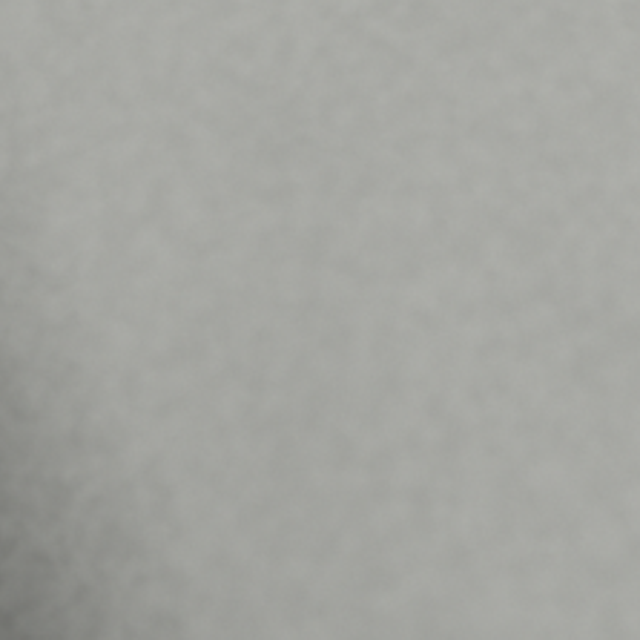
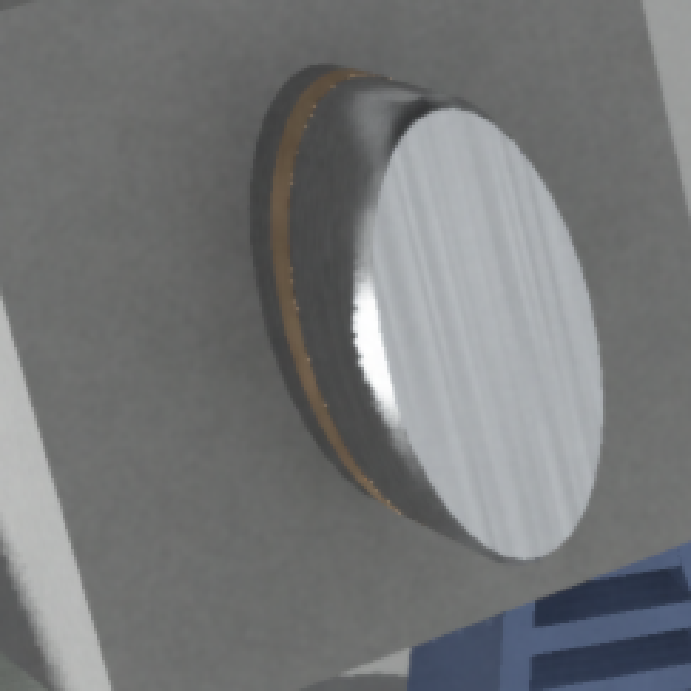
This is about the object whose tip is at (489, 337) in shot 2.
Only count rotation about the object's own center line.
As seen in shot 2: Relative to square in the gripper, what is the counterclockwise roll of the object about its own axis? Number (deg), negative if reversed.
+10.8

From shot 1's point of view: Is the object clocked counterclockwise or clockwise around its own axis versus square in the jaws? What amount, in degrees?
Clockwise, 10.8 degrees
